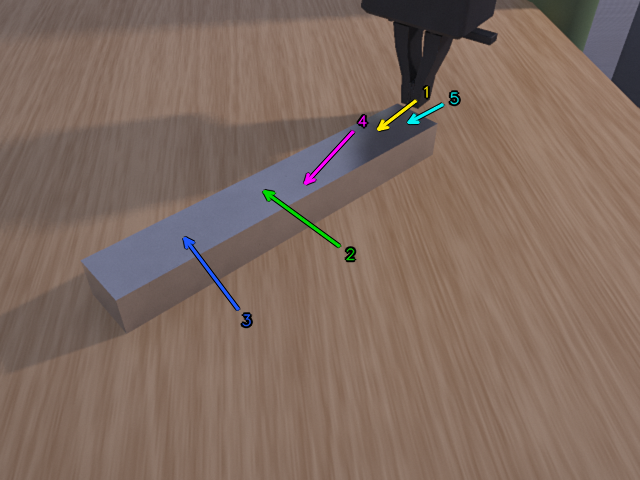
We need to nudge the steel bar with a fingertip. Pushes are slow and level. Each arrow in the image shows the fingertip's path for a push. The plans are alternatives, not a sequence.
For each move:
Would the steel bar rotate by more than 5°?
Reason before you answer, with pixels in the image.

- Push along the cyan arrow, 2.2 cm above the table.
Center of mass: (285, 198)
Path: (442, 104) to (409, 122)
The line of the push goes through the center of mass.
That leaves almost no lever to turn it.
Answer: No

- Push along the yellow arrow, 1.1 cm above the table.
Center of mass: (285, 198)
Path: (415, 101) to (378, 129)
Looking along the push, its line passes 0.1 cm right of the center of mass.
That leaves almost no lever to turn it.
Answer: No
